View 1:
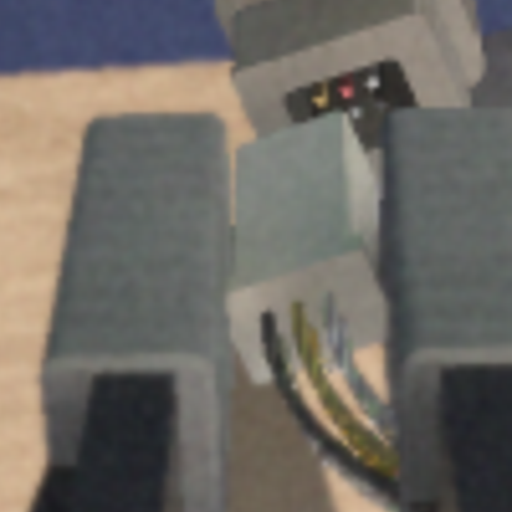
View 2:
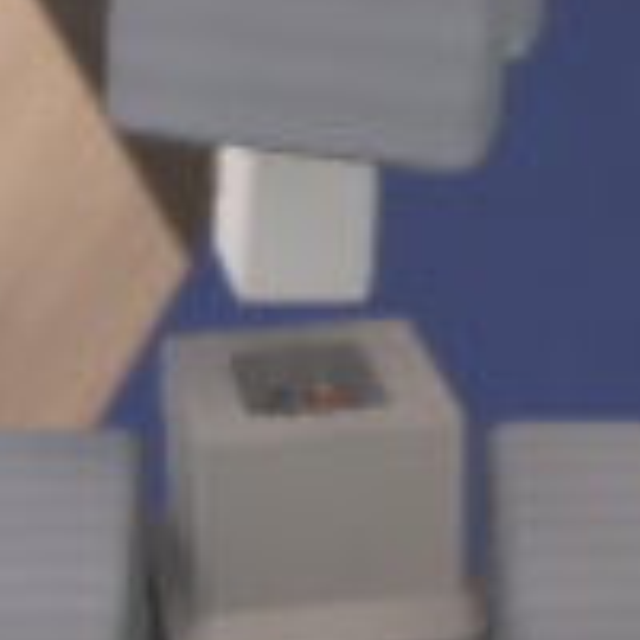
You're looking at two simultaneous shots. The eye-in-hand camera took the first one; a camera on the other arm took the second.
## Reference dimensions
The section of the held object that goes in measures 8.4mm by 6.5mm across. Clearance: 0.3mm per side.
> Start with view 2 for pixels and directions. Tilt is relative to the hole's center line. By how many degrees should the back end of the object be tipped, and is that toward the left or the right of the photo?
5°, toward the left.
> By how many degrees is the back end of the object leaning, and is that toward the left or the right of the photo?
5°, toward the right.
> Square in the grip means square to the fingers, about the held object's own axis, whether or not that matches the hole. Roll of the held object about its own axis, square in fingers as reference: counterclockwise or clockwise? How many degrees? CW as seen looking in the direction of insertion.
21° counterclockwise
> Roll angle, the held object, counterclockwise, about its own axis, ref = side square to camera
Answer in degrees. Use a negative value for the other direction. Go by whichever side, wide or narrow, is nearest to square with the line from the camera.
11
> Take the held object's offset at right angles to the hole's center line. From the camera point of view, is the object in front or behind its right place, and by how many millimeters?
Behind, 4 mm
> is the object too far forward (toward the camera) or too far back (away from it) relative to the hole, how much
too far back, 4 mm
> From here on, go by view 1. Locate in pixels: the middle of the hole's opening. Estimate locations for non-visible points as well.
[355, 113]
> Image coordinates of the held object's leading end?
[304, 163]
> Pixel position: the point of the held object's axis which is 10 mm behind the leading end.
[305, 238]
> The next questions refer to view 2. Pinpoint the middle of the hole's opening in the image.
[305, 378]
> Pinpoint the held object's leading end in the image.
[290, 272]
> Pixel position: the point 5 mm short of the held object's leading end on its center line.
[296, 178]
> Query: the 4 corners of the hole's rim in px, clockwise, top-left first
[222, 352], [359, 340], [394, 405], [247, 418]
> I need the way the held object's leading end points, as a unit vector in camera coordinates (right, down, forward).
[-0.08, 0.93, 0.36]
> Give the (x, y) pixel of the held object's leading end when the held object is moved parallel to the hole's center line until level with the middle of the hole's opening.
[292, 350]
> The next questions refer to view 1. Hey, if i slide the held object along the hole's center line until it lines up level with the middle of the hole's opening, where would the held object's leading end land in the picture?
[304, 130]
